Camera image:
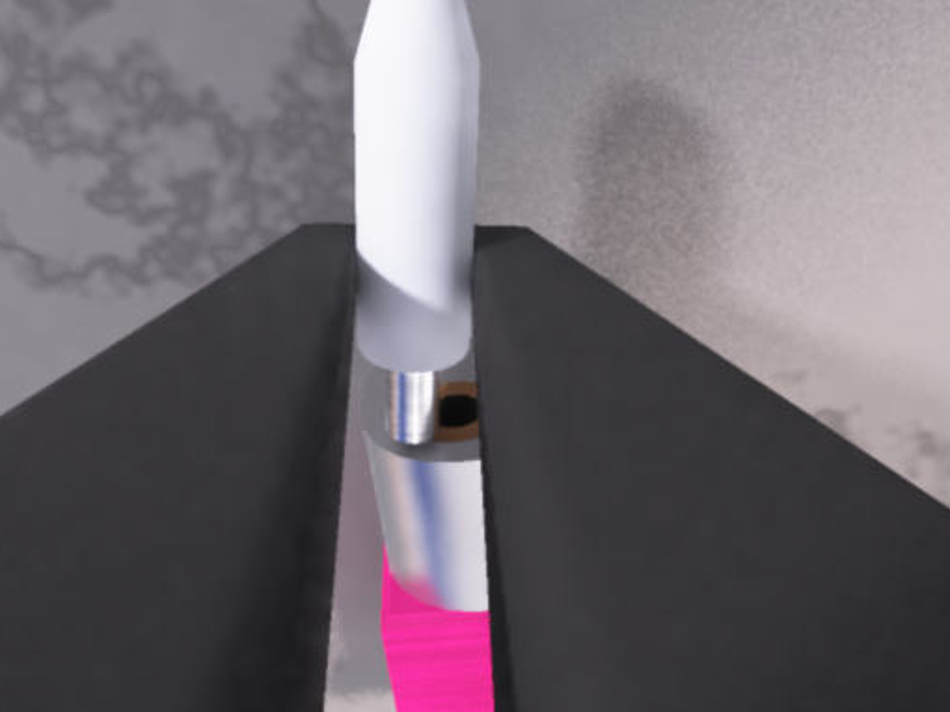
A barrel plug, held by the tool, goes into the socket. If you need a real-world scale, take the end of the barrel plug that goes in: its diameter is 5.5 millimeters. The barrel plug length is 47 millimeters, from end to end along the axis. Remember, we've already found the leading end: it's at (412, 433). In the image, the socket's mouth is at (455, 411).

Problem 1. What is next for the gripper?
Swing the barrel plug's rear end 8 deg left, pivoting on its leading end. Move the barrel plug 4.7 mm right and 3.4 mm away from the camera. Then guide it straight in.
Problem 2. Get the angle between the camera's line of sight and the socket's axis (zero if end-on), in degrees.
54 deg
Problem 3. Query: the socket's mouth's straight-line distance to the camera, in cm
12.3 cm
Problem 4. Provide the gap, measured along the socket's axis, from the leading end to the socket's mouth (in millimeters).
0.4 mm
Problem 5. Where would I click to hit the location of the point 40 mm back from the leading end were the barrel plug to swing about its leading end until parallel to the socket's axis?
(351, 62)
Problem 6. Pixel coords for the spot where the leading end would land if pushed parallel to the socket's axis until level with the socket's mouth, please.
(412, 437)
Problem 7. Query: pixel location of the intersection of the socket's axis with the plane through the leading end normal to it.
(454, 407)
